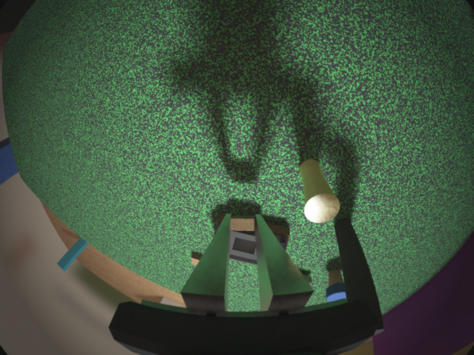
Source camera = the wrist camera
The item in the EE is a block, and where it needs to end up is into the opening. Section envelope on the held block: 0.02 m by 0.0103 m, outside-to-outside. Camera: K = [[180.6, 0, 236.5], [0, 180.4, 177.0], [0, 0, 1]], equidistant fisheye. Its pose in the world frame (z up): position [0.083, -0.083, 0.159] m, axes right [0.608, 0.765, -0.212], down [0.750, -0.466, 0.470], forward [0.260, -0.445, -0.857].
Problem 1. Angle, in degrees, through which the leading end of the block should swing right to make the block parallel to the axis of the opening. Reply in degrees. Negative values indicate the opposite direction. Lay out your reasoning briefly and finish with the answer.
Leading end at (244, 221)
20 mm back along its center line: (242, 224)
If it were straight, that would be at (242, 221)
The difference has a component of 0.7 px left
At about 1.2 px/mm, that's 0.7 / 1.2 = 0.6 mm
Its tail end leans asin(0.6 / 20) = 2° that way, so its leading end points right
Answer: -2
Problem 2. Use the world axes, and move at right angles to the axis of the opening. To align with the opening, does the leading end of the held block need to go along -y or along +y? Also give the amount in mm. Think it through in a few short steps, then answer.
Move right ≈ -0.2 mm, along [0.57, 0.81, -0.15]
Move toward the bottom of the picture ≈ 26.7 mm, along [0.68, -0.36, 0.64]
y: -0.2 × 0.81 + 26.7 × -0.36 = -9.8 mm
Answer: 9.8 mm -y
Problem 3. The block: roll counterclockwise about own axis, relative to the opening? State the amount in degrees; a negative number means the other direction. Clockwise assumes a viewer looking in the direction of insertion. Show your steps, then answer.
Across its leading end, its midline runs from (233, 220) to (254, 221)
Matched to the opening, that would run from (233, 218) to (254, 223)
So it's rolled about 12° counterclockwise
Answer: +12
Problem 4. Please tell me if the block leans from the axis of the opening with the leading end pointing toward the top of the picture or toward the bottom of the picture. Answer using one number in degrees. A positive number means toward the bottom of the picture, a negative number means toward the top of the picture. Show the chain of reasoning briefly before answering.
Leading end at (244, 221)
20 mm back along its center line: (242, 224)
If it were straight, that would be at (242, 221)
The difference has a component of 2.7 px toward the bottom of the picture
At about 1.18 px/mm, that's 2.7 / 1.18 = 2.3 mm
Its tail end leans asin(2.3 / 20) = 7° that way, so its leading end points toward the top of the picture
Answer: -7
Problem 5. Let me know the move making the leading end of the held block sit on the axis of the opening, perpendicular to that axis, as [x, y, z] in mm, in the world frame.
[18.0, -9.8, 17.1]
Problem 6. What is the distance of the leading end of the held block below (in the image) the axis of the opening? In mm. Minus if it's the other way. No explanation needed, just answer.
-26.7
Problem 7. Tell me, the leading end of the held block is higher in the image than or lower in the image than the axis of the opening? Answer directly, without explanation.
higher
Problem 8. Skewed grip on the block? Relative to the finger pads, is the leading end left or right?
right
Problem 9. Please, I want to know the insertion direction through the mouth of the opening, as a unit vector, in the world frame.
[0.46, -0.47, -0.75]
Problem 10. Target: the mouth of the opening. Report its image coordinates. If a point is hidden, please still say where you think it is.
(244, 245)
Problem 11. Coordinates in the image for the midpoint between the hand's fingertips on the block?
(242, 219)
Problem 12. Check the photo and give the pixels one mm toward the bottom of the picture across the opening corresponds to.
0.9
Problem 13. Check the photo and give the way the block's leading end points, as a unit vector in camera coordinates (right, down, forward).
[0.11, 0.10, 0.99]
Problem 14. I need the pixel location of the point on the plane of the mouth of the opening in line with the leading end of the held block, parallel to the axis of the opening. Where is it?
(244, 220)
